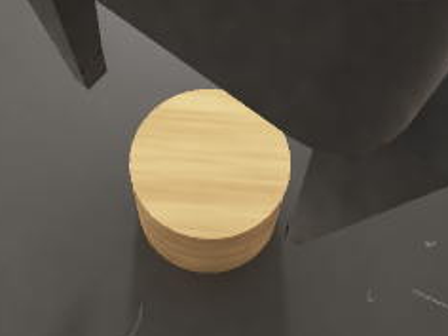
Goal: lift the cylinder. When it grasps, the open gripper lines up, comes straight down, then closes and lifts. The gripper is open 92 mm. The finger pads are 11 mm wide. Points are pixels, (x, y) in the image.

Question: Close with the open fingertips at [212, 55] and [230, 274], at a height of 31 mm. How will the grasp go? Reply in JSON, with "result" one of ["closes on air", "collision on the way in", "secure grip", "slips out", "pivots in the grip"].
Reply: {"result": "secure grip"}
